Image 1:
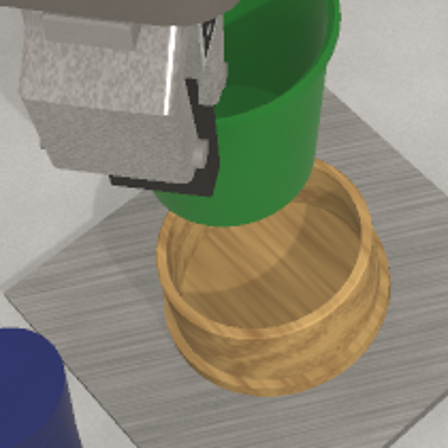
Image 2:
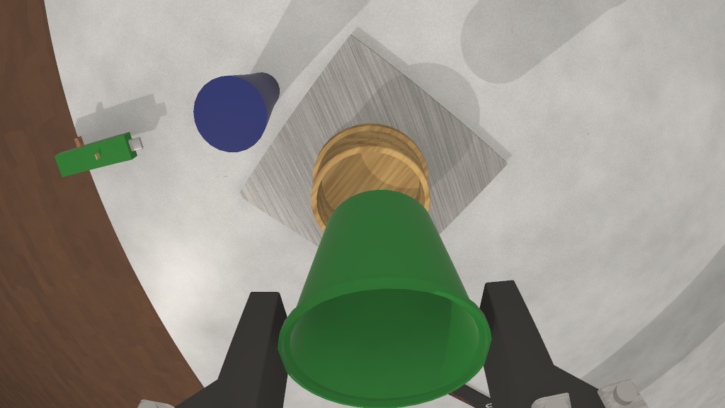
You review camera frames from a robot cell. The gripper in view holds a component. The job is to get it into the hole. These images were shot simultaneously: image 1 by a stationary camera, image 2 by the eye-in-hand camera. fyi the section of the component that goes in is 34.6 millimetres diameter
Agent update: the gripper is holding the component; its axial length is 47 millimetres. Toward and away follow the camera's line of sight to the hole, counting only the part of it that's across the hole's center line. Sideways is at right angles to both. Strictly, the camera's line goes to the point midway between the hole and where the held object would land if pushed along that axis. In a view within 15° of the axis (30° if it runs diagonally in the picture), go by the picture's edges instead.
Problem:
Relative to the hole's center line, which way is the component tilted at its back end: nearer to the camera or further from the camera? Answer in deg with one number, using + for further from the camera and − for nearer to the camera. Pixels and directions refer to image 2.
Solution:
+4
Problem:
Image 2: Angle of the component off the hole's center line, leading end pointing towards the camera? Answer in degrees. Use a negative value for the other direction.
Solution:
+4
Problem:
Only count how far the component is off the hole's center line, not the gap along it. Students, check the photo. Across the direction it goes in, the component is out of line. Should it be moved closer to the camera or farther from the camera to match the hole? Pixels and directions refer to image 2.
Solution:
Farther
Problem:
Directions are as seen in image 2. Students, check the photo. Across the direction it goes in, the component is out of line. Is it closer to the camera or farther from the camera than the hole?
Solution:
Closer
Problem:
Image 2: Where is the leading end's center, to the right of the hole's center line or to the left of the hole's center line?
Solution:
right
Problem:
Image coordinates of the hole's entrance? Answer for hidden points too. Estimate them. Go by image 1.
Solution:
(264, 240)
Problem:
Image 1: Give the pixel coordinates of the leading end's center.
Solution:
(230, 153)
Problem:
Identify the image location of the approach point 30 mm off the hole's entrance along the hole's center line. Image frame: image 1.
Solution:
(242, 165)
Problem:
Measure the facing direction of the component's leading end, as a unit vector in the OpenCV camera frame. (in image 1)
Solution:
[-0.07, 0.62, 0.79]
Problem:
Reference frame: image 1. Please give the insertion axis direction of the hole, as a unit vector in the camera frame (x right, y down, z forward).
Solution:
[0.00, 0.62, 0.78]
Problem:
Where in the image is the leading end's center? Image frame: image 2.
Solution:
(380, 237)
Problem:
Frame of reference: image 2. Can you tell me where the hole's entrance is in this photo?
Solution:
(370, 203)
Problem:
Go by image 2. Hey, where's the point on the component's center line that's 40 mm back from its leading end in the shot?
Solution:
(384, 337)
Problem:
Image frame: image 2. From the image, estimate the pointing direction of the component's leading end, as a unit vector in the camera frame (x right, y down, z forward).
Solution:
[0.00, -0.52, 0.85]
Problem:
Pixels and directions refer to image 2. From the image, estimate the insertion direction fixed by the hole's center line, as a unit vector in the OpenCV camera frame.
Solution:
[0.01, -0.46, 0.89]
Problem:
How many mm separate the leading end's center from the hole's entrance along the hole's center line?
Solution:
29.6 mm
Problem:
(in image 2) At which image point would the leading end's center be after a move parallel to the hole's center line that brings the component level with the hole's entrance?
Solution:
(378, 195)
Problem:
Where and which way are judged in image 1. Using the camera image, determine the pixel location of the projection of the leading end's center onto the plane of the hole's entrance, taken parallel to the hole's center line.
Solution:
(252, 227)
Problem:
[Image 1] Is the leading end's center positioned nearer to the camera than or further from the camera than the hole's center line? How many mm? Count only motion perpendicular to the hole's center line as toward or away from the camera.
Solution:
further, 4.1 mm
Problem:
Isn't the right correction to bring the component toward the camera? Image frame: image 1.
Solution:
Yes
